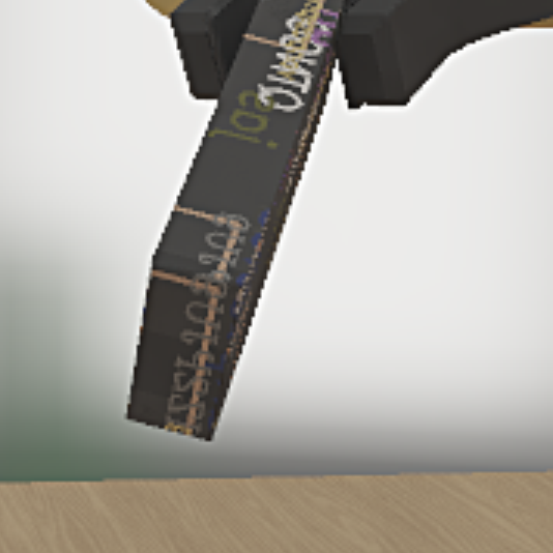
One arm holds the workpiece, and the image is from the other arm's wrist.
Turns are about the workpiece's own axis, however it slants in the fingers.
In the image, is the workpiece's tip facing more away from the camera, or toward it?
toward
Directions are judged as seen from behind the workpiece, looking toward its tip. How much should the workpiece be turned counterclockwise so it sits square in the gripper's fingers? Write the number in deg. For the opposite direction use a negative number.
-25
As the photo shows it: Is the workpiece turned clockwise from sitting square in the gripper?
yes
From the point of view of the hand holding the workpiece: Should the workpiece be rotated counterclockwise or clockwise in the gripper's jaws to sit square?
clockwise
